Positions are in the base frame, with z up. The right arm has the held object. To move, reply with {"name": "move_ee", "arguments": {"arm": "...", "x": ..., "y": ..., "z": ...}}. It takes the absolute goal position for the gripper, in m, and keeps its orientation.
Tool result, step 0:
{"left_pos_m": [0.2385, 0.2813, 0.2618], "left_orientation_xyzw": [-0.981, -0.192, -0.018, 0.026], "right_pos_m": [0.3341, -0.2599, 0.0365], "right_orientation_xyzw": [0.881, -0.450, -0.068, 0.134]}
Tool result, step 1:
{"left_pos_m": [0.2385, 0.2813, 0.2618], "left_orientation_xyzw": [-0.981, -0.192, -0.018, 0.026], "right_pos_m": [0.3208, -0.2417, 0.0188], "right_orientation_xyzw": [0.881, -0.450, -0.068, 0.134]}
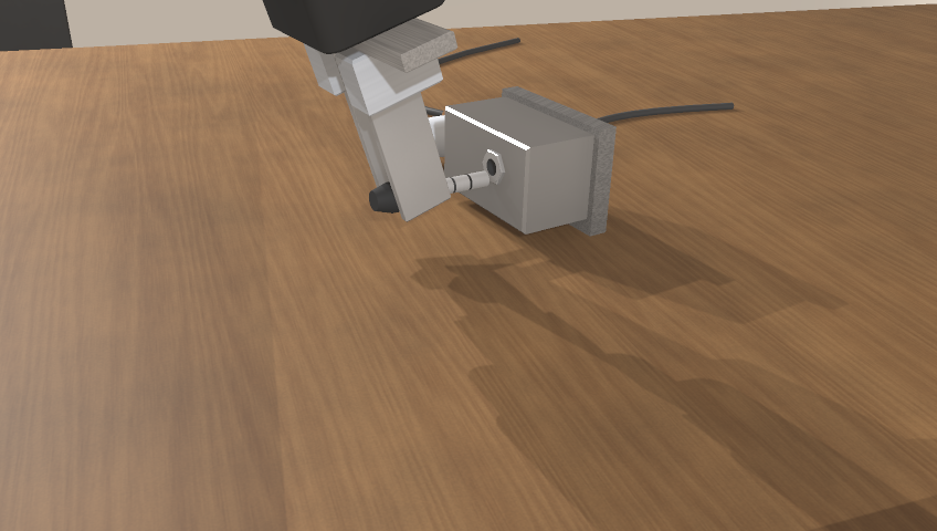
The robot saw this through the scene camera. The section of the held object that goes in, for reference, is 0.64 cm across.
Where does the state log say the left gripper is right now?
[0.2385, 0.2813, 0.2618]
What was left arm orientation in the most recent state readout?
[-0.981, -0.192, -0.018, 0.026]
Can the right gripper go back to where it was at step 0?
{"name": "move_ee", "arguments": {"arm": "right", "x": 0.3341, "y": -0.2599, "z": 0.0365}}
